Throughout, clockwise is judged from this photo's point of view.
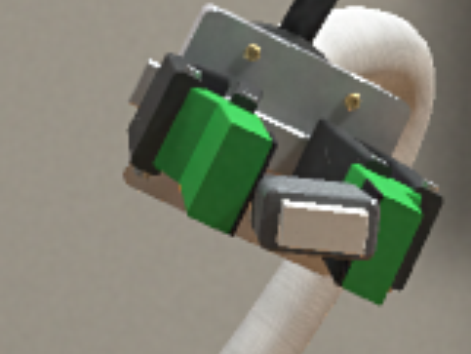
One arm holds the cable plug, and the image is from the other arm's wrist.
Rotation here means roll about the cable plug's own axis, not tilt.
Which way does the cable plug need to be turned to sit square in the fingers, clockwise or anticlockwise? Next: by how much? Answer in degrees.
18 degrees clockwise
